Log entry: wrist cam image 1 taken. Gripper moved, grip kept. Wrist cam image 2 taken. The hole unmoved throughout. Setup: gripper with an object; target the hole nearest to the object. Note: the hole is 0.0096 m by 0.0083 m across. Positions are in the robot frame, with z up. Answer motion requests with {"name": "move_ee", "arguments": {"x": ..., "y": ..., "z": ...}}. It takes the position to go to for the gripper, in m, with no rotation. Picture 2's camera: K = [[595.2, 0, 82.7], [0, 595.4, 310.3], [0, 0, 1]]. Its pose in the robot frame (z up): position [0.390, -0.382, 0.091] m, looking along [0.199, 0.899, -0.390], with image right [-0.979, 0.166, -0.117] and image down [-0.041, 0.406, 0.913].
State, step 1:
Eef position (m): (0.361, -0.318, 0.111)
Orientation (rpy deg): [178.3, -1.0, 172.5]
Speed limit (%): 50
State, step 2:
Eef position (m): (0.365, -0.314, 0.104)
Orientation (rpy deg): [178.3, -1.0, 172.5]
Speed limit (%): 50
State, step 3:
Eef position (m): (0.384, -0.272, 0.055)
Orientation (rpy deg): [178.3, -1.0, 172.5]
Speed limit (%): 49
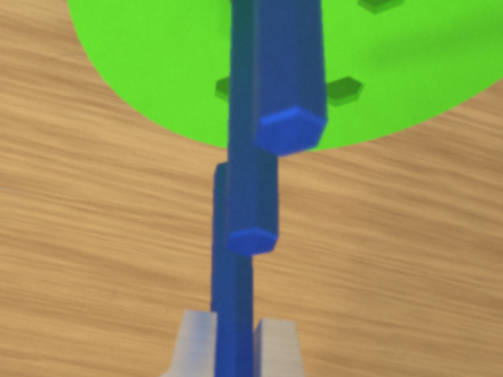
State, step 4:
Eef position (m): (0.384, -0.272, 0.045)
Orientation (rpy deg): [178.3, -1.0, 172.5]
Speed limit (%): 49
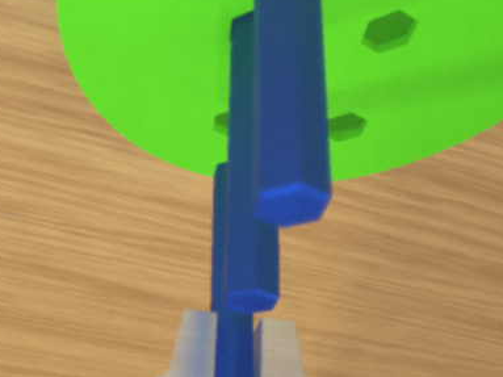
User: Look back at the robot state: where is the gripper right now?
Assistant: (0.384, -0.272, 0.045)
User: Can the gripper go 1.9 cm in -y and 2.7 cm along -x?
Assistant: {"name": "move_ee", "arguments": {"x": 0.357, "y": -0.291, "z": 0.045}}
